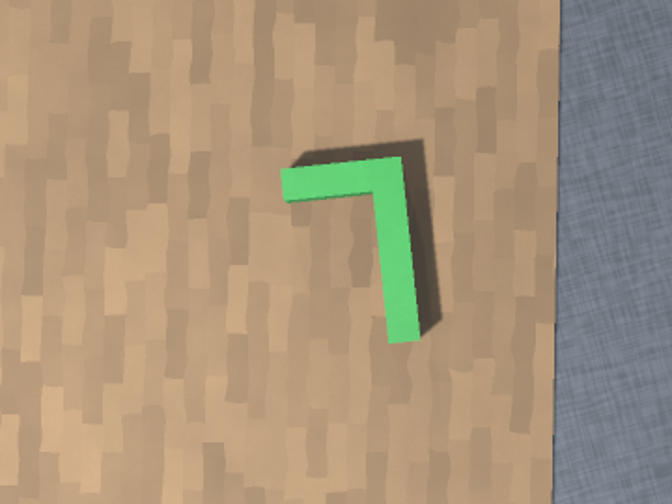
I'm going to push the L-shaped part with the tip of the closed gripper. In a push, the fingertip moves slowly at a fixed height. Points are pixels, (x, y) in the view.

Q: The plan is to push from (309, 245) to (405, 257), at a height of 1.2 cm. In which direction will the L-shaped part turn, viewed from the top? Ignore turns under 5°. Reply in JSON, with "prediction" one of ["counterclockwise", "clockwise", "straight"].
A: {"prediction": "counterclockwise"}
